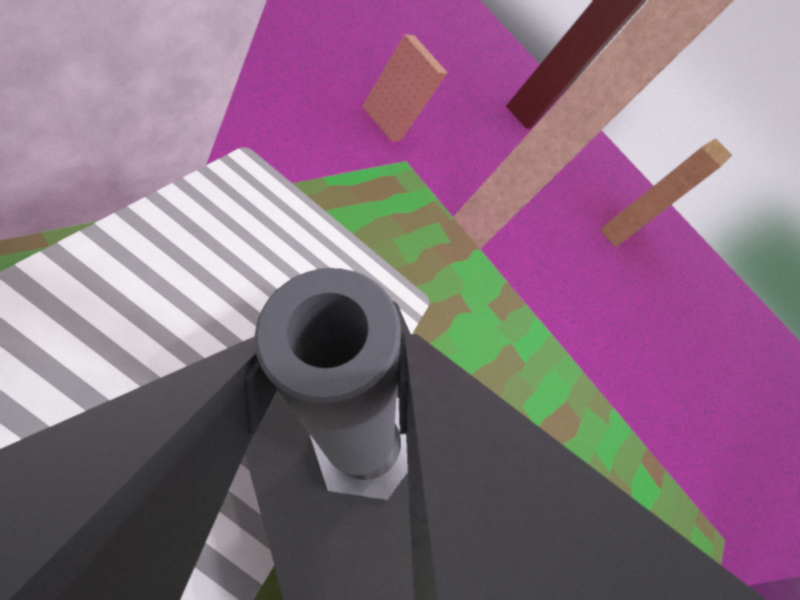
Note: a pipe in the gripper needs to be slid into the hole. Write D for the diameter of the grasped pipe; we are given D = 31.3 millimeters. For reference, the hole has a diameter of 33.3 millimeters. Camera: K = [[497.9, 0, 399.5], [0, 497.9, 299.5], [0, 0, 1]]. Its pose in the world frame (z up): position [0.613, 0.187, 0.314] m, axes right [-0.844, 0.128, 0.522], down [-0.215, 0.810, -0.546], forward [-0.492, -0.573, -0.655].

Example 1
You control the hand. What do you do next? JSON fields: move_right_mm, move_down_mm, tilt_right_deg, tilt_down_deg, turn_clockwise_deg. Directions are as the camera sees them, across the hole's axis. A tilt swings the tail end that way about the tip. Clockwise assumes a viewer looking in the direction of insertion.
{"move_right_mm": 2.6, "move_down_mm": -1.0, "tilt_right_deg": 0, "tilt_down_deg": 0, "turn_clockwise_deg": 0}
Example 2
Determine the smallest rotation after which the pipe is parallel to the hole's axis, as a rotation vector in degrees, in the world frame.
[0, 0, 0]
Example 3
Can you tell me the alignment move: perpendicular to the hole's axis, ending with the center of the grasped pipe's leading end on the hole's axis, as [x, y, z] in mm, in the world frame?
[-2.3, -0.7, 1.5]
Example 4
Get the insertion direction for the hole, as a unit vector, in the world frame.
[-0.52, -0.16, -0.84]
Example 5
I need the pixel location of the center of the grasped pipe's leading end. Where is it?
(358, 437)
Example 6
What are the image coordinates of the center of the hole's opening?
(366, 442)
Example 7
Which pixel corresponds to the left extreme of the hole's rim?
(330, 442)
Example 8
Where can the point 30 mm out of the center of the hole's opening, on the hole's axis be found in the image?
(363, 429)
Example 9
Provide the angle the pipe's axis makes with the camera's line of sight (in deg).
10.8°
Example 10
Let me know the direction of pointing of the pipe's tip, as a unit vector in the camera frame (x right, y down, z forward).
[-0.02, 0.43, 0.90]
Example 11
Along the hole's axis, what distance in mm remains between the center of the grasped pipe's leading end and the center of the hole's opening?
Can't tell exactly when looking along the axis: probably 0 to 23 mm. A side view would help.
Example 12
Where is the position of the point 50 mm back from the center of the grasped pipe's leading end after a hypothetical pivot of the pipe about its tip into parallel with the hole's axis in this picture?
(351, 410)
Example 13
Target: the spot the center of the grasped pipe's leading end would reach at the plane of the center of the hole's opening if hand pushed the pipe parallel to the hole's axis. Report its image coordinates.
(360, 444)
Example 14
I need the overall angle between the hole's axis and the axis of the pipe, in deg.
0.2°
